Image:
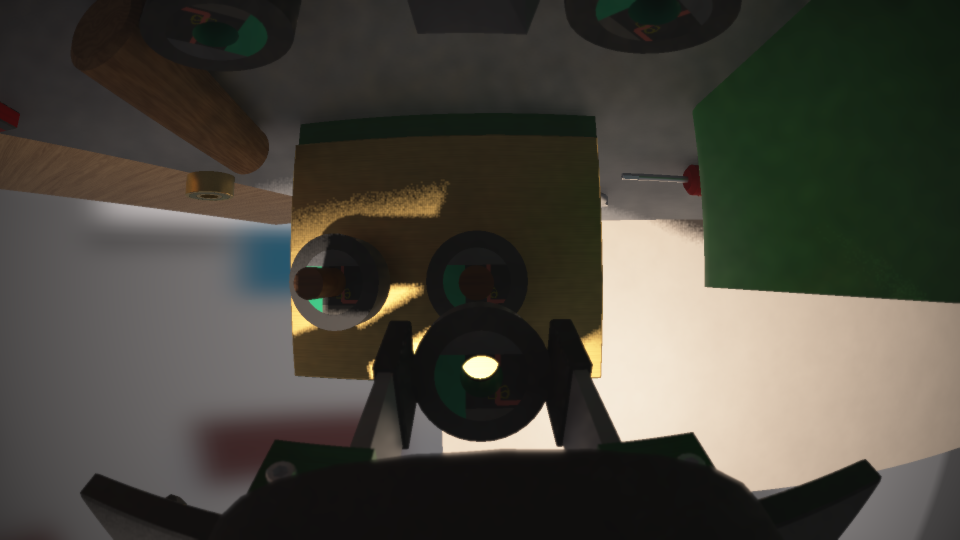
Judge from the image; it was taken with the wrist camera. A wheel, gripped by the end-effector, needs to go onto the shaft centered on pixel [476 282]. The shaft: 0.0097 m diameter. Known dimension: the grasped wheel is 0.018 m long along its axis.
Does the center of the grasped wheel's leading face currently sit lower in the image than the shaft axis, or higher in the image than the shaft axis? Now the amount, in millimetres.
Lower, 21.6 mm

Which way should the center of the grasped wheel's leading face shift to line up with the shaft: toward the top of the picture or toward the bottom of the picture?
Up

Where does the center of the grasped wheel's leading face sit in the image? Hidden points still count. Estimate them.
(480, 360)

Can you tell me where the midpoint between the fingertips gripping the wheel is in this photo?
(480, 360)

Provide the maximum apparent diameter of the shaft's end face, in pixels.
35 px

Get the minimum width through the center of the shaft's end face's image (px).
35 px

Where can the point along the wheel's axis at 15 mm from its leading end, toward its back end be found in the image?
(481, 373)

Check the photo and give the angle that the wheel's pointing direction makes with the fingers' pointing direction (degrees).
20 deg

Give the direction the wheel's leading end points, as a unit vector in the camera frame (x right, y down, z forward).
[-0.02, 0.01, 1.00]

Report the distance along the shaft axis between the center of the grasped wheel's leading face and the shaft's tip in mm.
Unclear when looking along the axis: about 0 to 8 mm. A side view would help.

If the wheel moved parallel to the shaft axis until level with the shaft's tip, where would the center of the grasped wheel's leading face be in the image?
(480, 360)

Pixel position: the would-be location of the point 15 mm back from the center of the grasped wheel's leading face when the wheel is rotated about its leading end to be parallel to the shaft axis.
(479, 373)
